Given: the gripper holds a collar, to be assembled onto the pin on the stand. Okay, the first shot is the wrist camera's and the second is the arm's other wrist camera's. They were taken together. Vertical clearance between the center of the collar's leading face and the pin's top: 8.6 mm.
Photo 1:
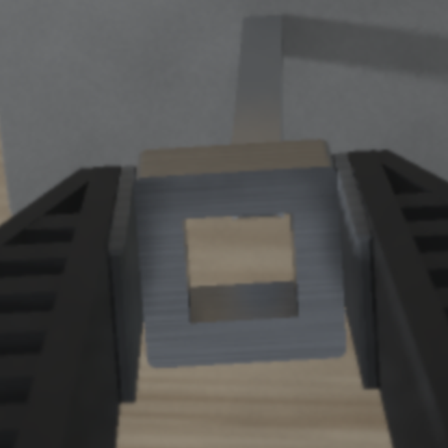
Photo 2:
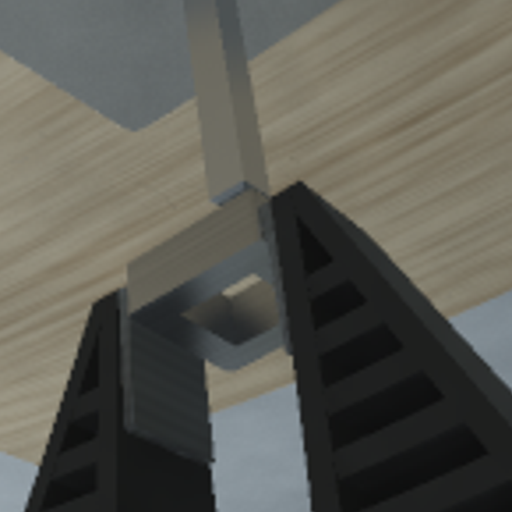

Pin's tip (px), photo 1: (256, 198)
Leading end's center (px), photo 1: (238, 234)
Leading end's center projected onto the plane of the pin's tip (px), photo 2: (230, 208)
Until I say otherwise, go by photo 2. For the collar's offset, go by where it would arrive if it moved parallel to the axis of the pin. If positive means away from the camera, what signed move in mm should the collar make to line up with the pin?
-1 mm
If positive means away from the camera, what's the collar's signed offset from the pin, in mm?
+1 mm
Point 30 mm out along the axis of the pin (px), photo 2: (267, 401)
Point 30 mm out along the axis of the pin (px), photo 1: (250, 345)
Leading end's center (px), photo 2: (237, 261)
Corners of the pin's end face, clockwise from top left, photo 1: (235, 180), (274, 179), (277, 215), (238, 217)
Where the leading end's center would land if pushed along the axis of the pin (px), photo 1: (241, 198)
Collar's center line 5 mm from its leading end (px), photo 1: (240, 254)
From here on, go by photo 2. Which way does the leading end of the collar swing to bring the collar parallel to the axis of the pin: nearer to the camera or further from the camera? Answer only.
Nearer
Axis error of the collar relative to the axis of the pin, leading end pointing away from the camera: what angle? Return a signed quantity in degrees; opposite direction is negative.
6
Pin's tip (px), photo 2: (240, 203)
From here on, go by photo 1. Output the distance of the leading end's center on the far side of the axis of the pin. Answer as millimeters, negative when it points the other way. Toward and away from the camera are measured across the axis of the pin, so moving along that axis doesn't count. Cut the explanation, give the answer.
0
